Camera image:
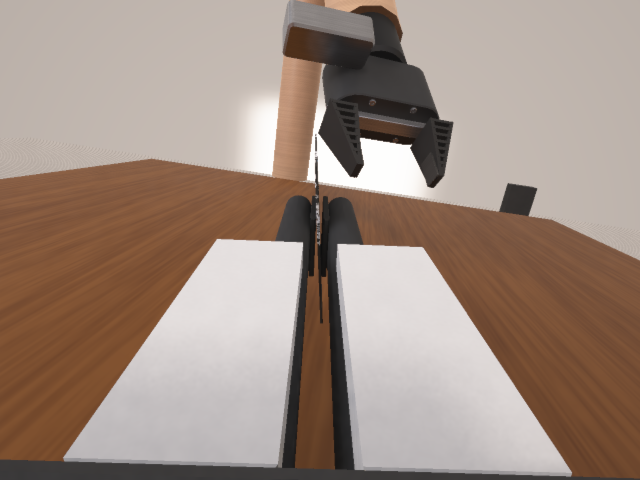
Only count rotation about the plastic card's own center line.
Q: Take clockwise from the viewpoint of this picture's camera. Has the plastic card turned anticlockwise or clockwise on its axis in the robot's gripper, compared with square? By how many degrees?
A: anticlockwise, 4°

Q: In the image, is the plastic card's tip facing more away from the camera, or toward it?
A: away

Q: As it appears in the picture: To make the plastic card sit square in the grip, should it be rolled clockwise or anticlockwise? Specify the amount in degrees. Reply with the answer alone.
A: clockwise, 4°

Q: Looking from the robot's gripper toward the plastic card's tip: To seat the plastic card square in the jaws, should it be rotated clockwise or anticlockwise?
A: clockwise
